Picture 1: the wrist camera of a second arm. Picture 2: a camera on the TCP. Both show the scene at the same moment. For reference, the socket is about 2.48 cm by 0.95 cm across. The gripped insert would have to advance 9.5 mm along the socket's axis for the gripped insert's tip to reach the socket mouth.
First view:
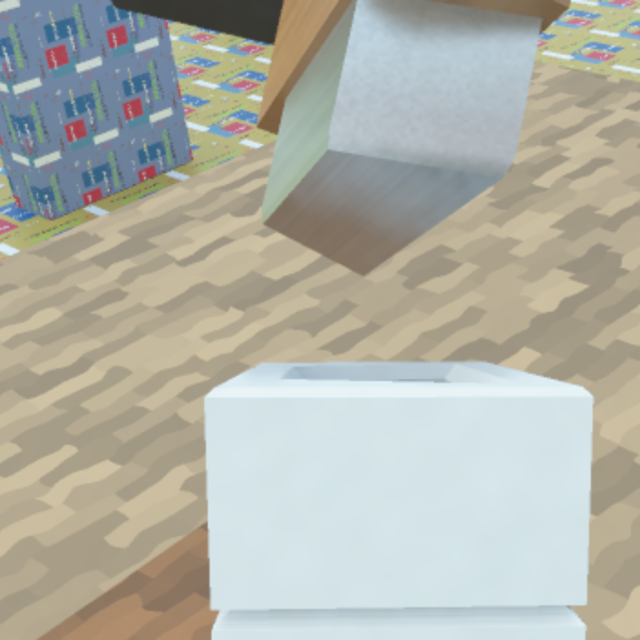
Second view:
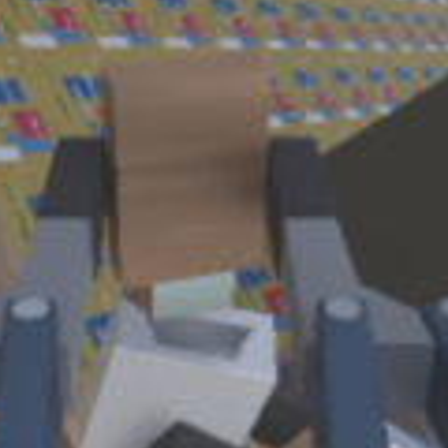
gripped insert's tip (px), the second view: (185, 301)
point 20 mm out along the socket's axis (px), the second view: (224, 266)
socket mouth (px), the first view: (384, 371)
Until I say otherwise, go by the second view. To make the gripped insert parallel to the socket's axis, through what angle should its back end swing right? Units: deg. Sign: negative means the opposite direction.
18
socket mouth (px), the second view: (197, 331)
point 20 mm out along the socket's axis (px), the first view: (384, 11)
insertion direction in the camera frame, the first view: [0.00, 0.98, 0.18]
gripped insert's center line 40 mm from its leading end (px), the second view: (185, 117)
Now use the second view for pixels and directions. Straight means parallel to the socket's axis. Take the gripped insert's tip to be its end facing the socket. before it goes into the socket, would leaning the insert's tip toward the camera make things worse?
yes
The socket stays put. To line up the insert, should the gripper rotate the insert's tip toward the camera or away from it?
Rotate the tip 8° away from the camera.
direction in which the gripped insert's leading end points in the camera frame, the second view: [0.00, 0.88, 0.48]
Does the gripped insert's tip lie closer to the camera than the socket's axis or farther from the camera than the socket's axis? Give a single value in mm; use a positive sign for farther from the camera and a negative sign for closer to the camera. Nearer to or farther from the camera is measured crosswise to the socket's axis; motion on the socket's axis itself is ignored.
-2.7
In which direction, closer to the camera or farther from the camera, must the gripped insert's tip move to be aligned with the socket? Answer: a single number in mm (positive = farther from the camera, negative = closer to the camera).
2.7
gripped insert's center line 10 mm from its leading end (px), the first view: (390, 62)
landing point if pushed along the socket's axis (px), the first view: (359, 368)
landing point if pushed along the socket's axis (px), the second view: (173, 331)
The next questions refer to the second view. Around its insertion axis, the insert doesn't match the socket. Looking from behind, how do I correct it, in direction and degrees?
Clockwise by 16°
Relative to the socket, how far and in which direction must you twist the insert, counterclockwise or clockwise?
Twist it 16° clockwise.
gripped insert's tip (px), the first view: (358, 213)
